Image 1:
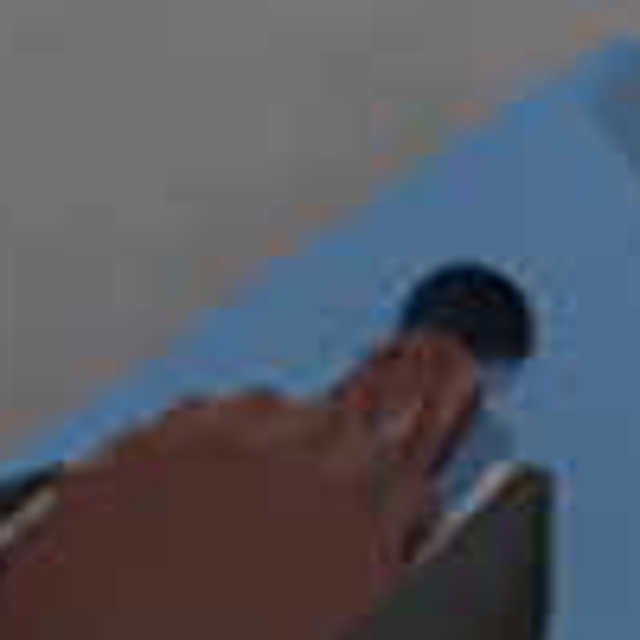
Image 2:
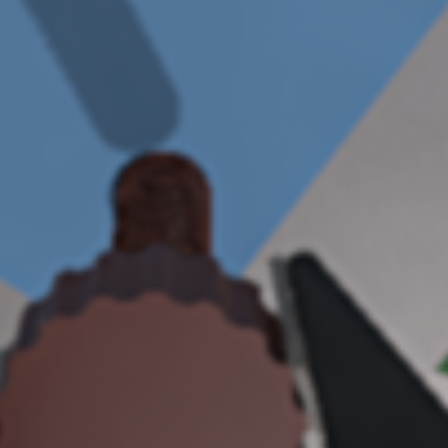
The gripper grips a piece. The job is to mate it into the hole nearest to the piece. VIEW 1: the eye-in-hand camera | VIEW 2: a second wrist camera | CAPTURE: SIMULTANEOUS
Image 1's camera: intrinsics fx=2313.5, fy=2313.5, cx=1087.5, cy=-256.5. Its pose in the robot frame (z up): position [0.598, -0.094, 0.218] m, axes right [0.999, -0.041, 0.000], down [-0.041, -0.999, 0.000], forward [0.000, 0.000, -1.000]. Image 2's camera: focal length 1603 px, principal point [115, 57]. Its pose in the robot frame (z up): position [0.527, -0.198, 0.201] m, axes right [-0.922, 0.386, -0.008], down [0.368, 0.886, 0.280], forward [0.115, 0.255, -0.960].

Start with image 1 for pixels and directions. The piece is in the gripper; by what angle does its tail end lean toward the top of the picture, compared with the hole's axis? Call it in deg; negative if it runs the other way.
0
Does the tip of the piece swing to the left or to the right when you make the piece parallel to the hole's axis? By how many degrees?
right, 3°
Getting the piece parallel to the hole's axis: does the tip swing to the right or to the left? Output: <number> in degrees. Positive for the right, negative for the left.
3
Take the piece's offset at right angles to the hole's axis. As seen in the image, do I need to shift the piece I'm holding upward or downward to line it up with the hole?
upward
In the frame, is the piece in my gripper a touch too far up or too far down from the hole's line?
down
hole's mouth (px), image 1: [466, 331]
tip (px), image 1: [418, 393]
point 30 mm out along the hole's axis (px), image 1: [342, 448]
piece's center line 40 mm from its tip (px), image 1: [253, 588]
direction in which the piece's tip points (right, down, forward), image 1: [-0.05, 0.00, 1.00]
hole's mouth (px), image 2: [158, 197]
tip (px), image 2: [165, 192]
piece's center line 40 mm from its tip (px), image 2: [152, 380]
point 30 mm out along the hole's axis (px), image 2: [164, 318]
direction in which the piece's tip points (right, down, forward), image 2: [0.05, -0.29, 0.95]
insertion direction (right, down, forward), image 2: [0.01, -0.28, 0.96]
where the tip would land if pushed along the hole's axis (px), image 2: [164, 169]
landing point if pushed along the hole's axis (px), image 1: [444, 368]
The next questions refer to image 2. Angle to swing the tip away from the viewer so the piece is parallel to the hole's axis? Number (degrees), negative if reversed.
1
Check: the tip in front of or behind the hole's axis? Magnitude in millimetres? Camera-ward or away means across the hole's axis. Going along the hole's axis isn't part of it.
in front, 3 mm
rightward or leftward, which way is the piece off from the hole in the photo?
rightward
